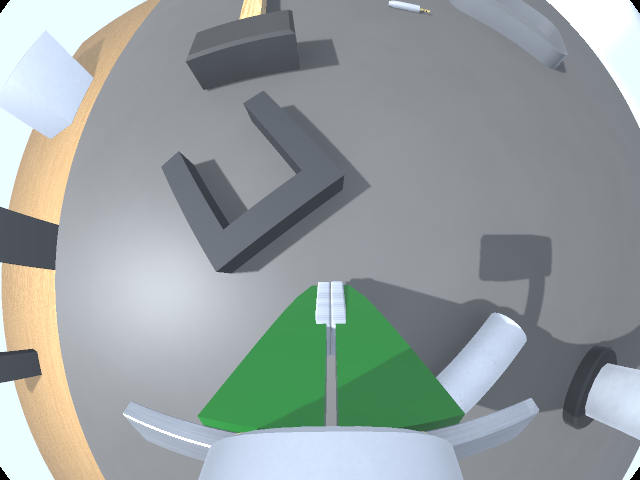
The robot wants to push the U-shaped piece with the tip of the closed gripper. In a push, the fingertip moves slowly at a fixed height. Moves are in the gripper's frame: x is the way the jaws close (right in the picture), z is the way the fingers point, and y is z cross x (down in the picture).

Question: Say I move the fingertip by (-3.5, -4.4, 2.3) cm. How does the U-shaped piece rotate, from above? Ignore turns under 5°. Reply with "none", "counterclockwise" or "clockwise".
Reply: none

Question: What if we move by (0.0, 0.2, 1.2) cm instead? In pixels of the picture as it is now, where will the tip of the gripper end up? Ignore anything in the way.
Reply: (330, 287)

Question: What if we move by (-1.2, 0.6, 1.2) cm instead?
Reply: (308, 293)

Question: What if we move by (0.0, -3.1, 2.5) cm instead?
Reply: (329, 224)

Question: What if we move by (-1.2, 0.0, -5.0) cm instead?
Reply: (295, 368)

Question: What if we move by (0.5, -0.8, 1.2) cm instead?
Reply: (339, 271)

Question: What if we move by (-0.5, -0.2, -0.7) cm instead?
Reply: (321, 299)
